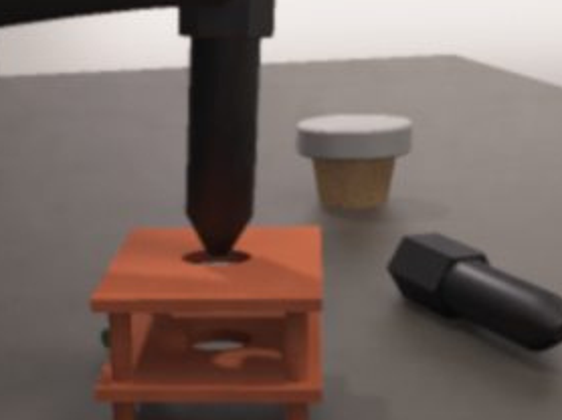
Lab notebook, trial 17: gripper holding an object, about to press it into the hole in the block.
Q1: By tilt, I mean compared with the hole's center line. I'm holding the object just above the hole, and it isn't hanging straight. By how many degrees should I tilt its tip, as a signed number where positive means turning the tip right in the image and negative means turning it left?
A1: 3°
